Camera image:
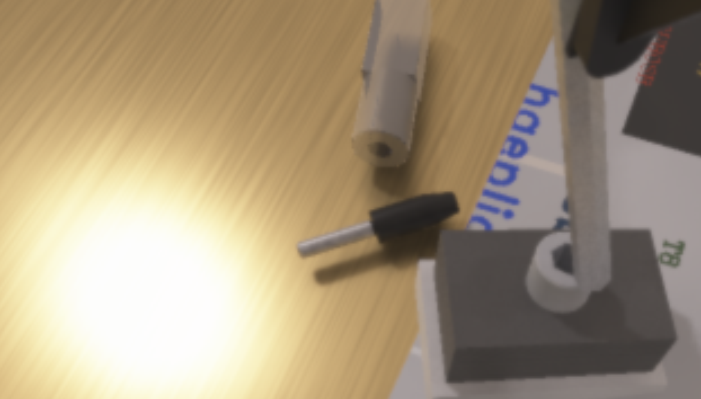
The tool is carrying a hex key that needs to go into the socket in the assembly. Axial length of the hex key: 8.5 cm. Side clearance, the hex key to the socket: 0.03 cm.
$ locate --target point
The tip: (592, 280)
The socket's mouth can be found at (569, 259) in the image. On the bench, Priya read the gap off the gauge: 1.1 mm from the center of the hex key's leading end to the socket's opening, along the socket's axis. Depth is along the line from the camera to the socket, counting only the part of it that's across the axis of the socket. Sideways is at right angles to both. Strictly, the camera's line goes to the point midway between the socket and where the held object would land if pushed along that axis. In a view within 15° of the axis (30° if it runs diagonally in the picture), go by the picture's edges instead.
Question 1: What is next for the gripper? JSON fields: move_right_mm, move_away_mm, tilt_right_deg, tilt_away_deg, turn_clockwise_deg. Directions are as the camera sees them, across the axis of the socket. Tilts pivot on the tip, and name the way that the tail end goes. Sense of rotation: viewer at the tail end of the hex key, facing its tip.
{"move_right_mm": -5.7, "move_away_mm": 3.0, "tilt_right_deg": 21, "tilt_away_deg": -5, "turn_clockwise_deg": 11}
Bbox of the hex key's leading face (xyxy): [577, 270, 607, 291]
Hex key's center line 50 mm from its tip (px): (577, 34)
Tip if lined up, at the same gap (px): (570, 255)
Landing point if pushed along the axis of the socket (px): (591, 283)
